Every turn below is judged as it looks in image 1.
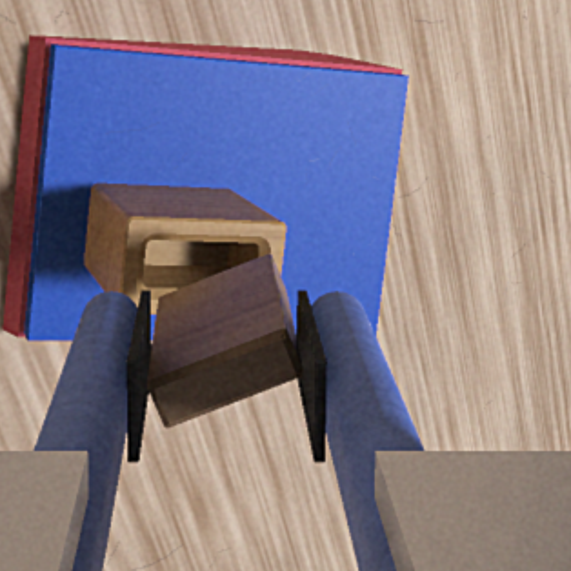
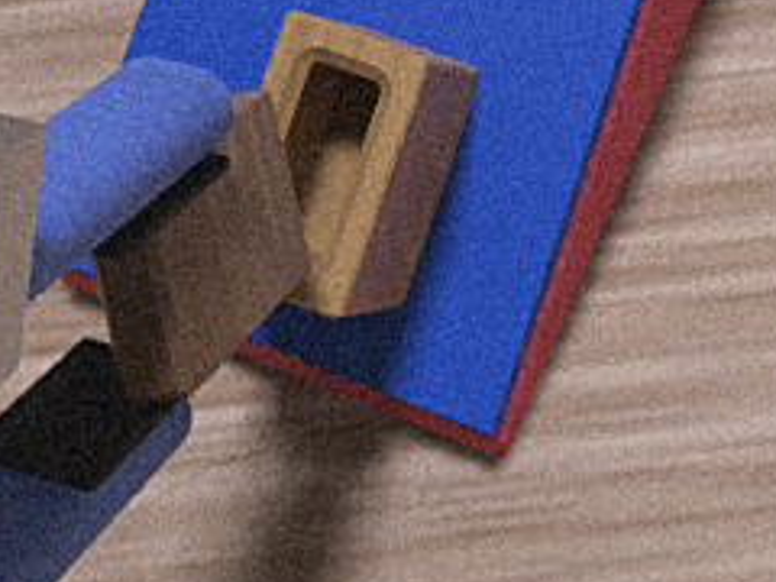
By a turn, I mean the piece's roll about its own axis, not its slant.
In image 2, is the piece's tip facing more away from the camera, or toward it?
away

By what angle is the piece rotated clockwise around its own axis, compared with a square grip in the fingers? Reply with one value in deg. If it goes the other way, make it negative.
-22.0

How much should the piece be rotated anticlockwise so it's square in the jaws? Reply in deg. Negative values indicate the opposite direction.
-22.0
